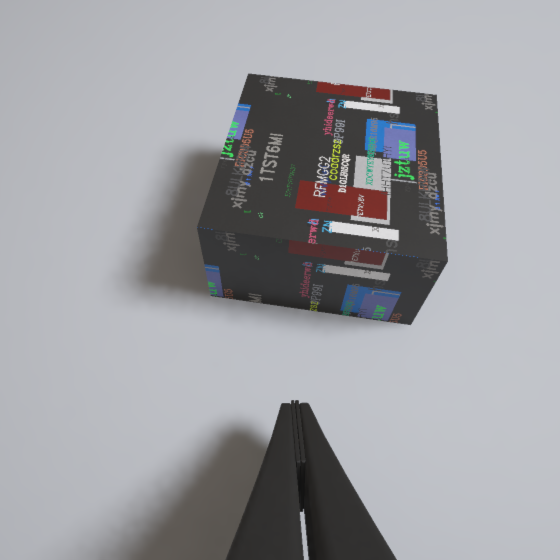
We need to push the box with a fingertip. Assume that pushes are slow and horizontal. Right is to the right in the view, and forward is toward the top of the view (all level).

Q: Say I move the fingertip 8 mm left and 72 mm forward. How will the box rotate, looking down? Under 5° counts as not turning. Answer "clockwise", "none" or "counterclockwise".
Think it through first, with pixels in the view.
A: The push goes from (294, 422) to (269, 237).
In the view, it goes mostly up.
The center of mass is at (325, 193). Projected to the push's height, it's at (324, 202).
The push's line passes left of the center of mass.
Pushing up, left of the center of mass, turns it clockwise.
Answer: clockwise

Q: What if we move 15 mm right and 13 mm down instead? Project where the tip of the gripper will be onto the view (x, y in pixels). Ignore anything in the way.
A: (337, 434)

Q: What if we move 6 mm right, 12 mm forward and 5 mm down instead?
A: (310, 389)

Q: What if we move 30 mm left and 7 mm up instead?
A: (192, 415)
